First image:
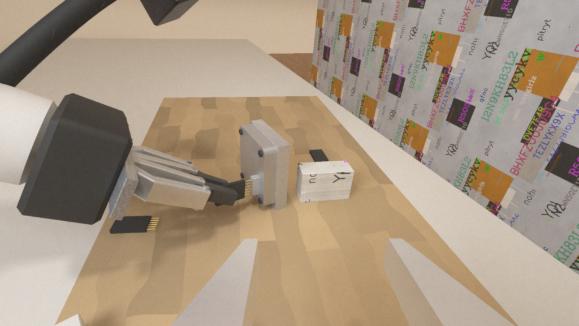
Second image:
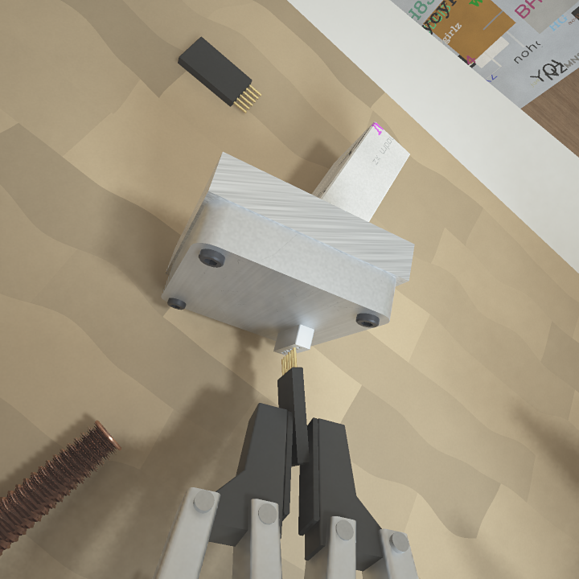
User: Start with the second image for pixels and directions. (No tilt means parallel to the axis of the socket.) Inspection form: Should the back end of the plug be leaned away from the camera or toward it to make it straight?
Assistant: The back end should be leaned 4° away from the camera.
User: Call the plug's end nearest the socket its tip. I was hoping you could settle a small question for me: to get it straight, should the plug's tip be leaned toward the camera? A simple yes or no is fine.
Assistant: Yes
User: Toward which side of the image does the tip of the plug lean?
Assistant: Left
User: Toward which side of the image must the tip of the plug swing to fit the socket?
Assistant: Right
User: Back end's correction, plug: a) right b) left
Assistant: b
